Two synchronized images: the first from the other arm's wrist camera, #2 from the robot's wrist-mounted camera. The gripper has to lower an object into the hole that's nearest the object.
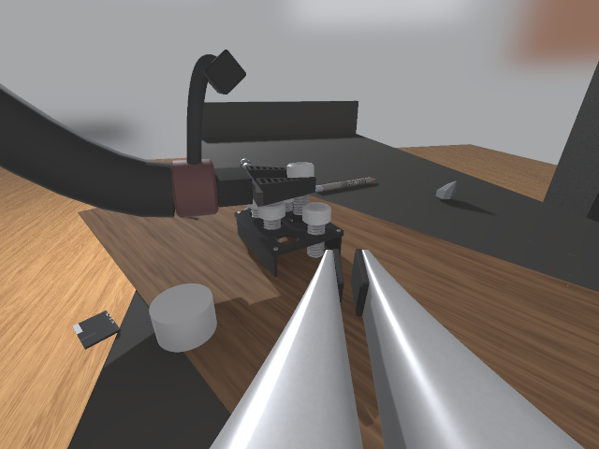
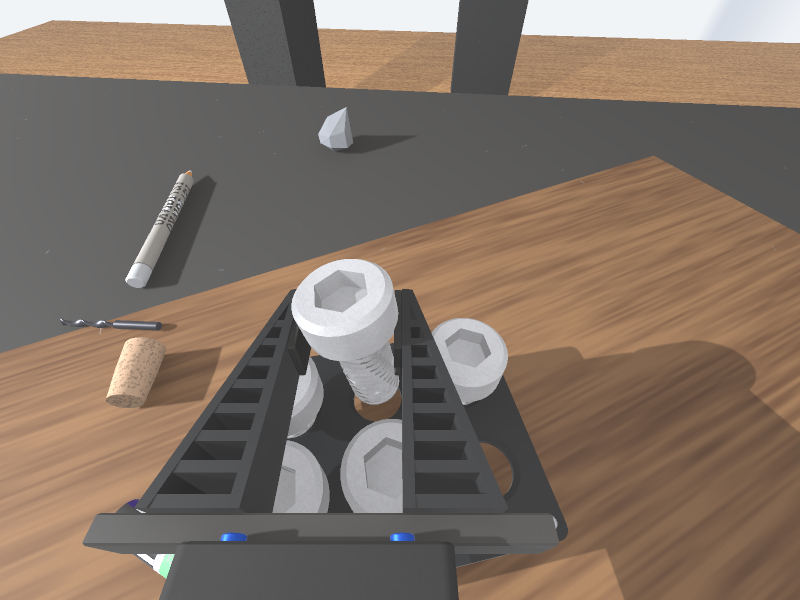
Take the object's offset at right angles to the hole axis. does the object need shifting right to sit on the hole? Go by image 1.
no
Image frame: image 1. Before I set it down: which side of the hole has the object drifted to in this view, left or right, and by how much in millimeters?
Right, 2 millimeters
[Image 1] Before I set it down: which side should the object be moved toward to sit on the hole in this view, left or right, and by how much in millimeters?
Left, 2 millimeters
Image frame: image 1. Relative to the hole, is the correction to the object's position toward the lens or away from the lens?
Toward the lens
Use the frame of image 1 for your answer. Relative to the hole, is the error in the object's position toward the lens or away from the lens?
Away from the lens
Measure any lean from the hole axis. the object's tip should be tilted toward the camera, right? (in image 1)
no
